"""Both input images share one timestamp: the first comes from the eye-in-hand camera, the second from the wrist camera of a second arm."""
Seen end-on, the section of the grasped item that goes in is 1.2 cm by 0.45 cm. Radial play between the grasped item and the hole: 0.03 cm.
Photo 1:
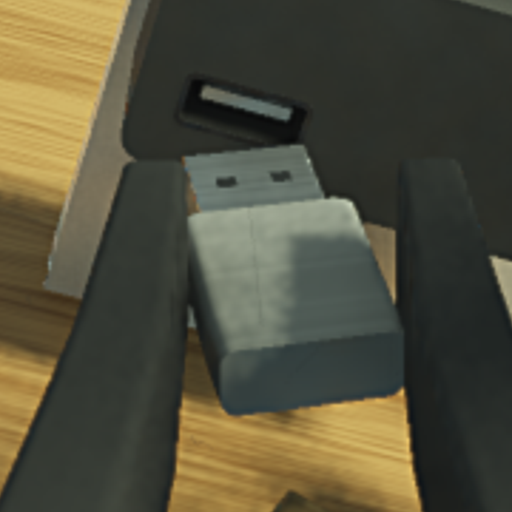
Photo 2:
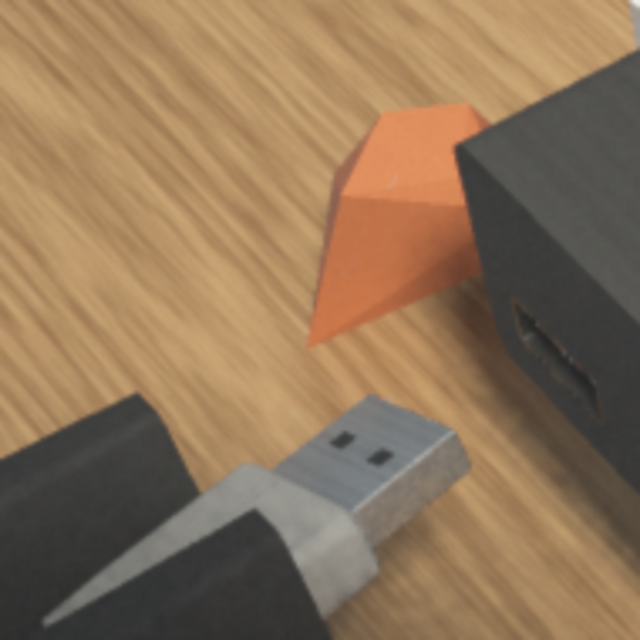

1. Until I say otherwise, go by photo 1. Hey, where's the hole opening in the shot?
(243, 114)
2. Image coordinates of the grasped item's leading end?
(243, 169)
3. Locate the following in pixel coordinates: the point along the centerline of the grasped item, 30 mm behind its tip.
(306, 351)
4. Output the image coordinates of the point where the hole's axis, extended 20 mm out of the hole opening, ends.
(239, 210)
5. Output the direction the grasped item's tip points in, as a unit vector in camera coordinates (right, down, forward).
[-0.19, -0.43, 0.88]
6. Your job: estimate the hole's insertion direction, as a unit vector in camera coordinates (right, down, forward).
[0.01, -0.40, 0.92]
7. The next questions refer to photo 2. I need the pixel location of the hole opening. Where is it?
(557, 360)
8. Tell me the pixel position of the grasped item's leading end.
(422, 429)
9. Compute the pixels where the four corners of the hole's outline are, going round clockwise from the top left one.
(513, 299), (594, 384), (602, 422), (522, 338)
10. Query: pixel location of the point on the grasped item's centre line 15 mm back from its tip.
(286, 536)
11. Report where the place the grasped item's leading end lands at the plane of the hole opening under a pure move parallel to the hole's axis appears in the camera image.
(556, 353)
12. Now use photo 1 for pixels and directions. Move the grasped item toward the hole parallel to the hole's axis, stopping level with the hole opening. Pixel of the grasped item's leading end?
(246, 106)
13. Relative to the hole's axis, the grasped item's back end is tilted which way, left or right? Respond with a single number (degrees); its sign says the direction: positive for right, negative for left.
11
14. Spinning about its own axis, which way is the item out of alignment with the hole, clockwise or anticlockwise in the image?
It's out anticlockwise.
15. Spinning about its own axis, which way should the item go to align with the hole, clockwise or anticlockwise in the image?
It should go clockwise.
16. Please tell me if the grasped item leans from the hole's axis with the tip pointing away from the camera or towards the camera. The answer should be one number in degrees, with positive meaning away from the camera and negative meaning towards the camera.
-2
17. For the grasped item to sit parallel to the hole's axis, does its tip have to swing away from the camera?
yes
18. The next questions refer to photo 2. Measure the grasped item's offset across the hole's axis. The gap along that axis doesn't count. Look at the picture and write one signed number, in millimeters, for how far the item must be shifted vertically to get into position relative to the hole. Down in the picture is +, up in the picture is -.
+0.6 mm
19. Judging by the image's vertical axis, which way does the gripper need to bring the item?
Down
